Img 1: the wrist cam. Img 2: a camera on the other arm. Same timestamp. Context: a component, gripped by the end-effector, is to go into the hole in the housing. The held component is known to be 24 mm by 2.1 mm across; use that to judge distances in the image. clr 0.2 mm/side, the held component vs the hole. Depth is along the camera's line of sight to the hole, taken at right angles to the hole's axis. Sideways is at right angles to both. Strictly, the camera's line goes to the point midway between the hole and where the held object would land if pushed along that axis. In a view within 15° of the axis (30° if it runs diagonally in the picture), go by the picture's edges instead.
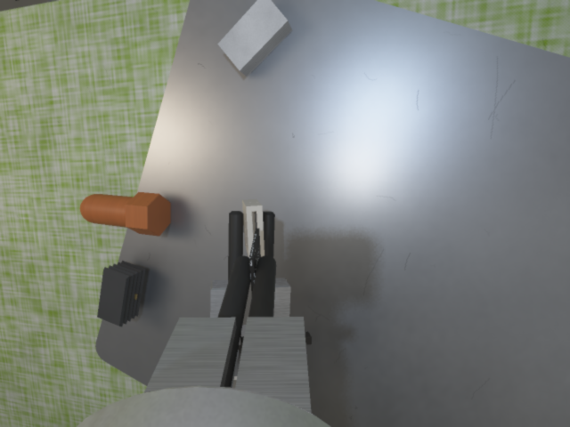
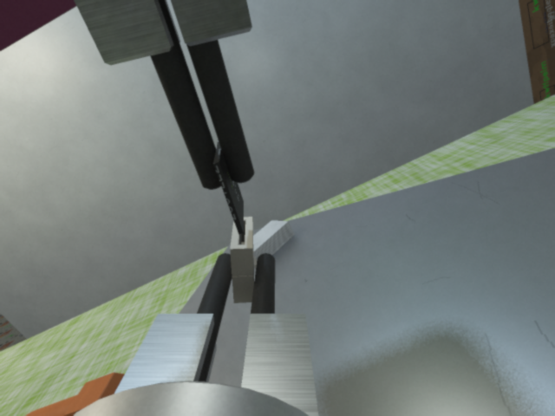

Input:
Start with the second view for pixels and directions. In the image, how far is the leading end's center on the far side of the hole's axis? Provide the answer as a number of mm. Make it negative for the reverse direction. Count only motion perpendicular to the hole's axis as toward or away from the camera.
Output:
-6.4
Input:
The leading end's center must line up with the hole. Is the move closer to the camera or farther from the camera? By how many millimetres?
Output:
farther, 6.4 mm
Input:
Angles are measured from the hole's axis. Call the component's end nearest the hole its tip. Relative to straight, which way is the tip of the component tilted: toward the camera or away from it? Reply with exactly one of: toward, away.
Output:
away
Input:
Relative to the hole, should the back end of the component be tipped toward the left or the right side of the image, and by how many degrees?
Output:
Toward the right side, 13 degrees
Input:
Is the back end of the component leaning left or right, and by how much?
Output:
Left, 13°
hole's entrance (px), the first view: [255, 232]
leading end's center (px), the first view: [258, 247]
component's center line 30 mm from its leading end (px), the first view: [253, 277]
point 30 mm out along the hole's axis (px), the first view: [262, 246]
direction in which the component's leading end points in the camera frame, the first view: [0.00, -0.37, 0.93]
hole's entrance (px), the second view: [242, 231]
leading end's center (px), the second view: [241, 216]
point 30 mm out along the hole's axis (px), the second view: [239, 168]
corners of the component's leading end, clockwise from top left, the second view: [239, 202], [243, 201], [243, 233], [238, 234]
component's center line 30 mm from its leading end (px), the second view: [220, 153]
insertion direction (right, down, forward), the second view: [0.00, 0.92, 0.39]
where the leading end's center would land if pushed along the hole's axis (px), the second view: [242, 237]
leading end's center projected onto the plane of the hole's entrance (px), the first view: [256, 242]
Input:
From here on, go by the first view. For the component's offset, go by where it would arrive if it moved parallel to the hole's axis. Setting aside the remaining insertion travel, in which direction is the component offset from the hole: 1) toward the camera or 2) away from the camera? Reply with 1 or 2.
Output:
2
